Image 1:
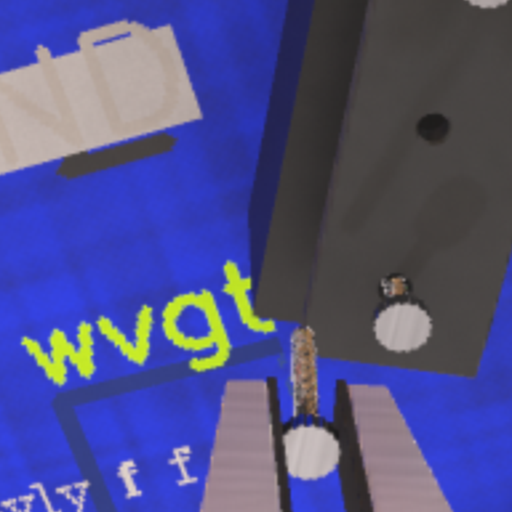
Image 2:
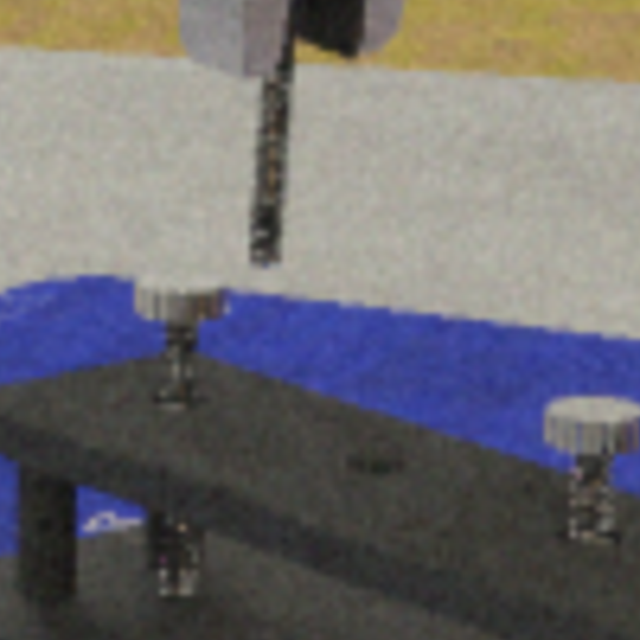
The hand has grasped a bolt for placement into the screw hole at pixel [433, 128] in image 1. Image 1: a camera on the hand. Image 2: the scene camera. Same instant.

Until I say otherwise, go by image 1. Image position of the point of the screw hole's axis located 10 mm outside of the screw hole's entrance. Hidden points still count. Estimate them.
(444, 164)

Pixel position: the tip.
(302, 336)

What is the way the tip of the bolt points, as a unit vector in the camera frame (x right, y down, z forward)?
[0.05, -0.40, 0.92]

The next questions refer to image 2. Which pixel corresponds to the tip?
(263, 263)

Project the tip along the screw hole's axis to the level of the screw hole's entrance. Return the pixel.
(261, 365)

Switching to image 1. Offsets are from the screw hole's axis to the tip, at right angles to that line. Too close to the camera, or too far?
Too far.

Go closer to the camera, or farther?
Closer.

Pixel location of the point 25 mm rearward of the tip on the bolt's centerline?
(308, 447)

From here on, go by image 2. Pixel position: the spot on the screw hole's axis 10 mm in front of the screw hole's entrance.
(378, 337)

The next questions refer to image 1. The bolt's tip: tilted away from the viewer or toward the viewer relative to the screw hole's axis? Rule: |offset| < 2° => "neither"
Away

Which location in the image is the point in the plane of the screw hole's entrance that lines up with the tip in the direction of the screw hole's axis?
(299, 300)

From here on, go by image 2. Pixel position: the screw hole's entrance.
(375, 464)

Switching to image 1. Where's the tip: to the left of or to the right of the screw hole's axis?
Left

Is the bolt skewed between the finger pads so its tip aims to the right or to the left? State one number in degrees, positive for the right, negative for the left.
2

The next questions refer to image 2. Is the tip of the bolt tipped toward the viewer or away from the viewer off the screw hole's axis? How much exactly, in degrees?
0°
